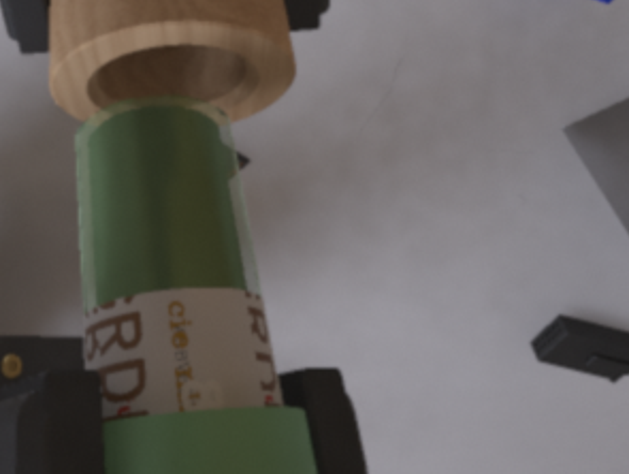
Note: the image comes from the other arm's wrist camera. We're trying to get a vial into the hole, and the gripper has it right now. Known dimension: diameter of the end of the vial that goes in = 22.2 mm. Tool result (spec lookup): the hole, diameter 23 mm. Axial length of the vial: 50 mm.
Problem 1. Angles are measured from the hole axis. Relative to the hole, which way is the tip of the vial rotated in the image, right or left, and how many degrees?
Left, 2 degrees
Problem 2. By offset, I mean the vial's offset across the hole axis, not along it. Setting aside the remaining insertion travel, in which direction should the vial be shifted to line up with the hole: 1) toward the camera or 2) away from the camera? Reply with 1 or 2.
2
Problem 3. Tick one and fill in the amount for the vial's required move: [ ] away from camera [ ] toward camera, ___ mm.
Away from camera, 2.1 mm
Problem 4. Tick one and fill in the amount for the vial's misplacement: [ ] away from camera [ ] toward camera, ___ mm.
Toward camera, 2.1 mm
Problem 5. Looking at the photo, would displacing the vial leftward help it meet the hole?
No
